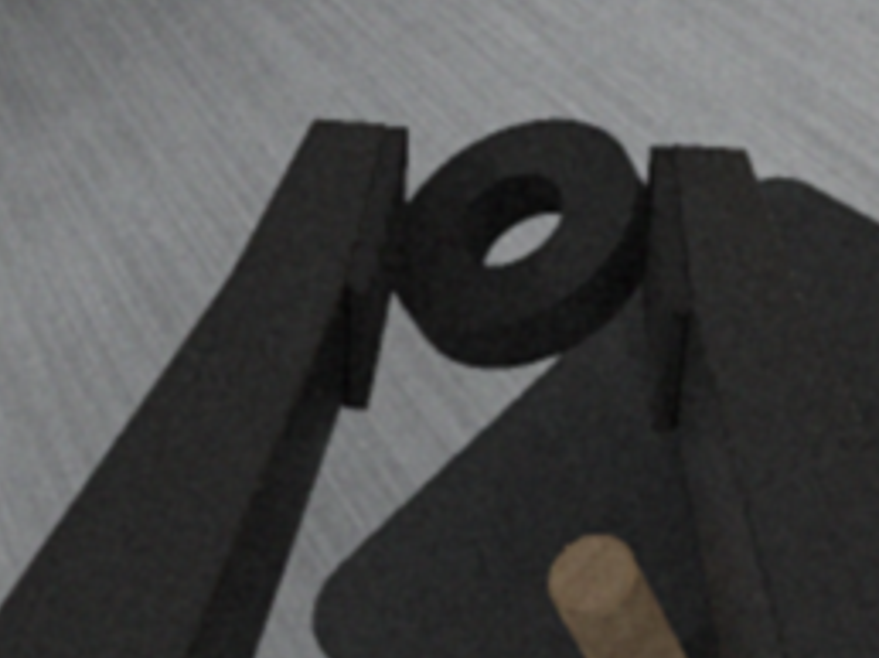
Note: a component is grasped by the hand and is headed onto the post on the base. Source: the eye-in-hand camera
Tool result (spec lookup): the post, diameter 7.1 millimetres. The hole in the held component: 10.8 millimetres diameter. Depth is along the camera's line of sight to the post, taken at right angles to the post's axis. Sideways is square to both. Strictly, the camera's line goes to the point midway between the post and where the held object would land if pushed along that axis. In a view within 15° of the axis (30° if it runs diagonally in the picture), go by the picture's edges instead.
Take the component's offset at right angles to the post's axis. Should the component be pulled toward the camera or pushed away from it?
pulled

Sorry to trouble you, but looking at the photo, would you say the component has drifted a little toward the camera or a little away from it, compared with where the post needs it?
away

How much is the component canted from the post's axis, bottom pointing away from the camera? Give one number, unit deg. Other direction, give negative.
-1.8

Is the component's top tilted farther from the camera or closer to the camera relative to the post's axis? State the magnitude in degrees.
1.8° farther

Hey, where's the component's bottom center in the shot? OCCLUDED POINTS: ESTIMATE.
x=534, y=259

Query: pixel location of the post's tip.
x=589, y=572

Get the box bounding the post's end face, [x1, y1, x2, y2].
[552, 537, 627, 610]

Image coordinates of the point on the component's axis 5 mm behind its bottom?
x=513, y=225

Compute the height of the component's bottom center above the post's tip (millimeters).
2.4

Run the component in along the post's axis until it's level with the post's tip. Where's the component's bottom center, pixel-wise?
x=542, y=275

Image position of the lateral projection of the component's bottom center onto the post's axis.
x=580, y=556

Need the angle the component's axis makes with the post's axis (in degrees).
4.5
